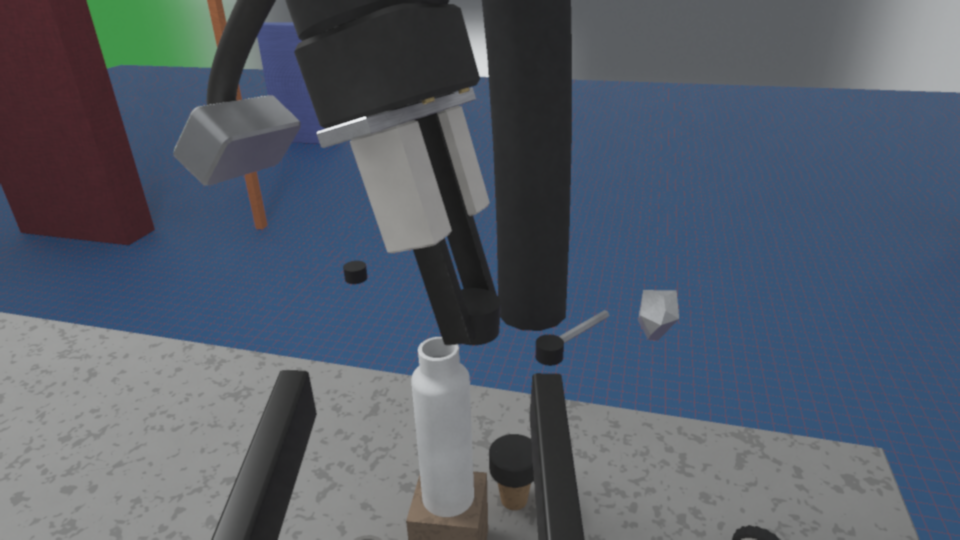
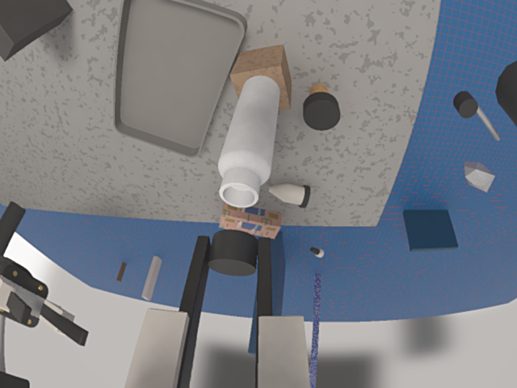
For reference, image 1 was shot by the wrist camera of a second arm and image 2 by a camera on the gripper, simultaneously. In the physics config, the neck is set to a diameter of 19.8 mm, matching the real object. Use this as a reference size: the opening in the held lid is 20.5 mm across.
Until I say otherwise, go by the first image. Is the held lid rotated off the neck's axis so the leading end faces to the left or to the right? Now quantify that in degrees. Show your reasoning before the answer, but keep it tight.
Leading end at (473, 330)
10 mm back along its center line: (473, 312)
If it were straight, that would be at (472, 312)
The difference has a component of 1.0 px to the right
At about 2.19 px/mm, that's 1.0 / 2.19 = 0.5 mm
Its back end leans asin(0.5 / 10) = 3° that way, so its leading end points to the left
Answer: Left, 3°
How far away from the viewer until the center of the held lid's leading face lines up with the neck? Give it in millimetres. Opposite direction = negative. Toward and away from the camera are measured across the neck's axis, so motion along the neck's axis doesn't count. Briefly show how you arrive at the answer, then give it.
The first image: leading end at (473, 330), neck at (438, 348)
The second image: leading end at (235, 240), neck at (238, 196)
Let g be the gap along the axis, d the offset away from the first image's camera, and s the offset to the right in the first image
s ≈ 16.8 mm
In the first image it looks 6.7 mm out along the axis: 0.81 g + 0.58 d - 0.02 s = 6.7
In the second image it looks 22.9 mm out along the axis: 0.81 g - 0.35 d + 0.48 s = 22.9
Solving: g = 14.7 mm, d = -8.4 mm
Answer: +8.4
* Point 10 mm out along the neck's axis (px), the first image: (437, 330)
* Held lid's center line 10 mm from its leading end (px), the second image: (233, 257)
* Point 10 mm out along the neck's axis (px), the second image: (235, 212)
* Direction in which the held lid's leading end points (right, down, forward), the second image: [0.08, -0.81, 0.59]
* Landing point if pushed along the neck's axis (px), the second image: (239, 216)
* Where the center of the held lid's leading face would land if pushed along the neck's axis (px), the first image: (474, 356)
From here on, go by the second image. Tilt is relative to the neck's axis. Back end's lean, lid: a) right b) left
a
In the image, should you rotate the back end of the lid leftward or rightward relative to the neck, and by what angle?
Leftward, 2°
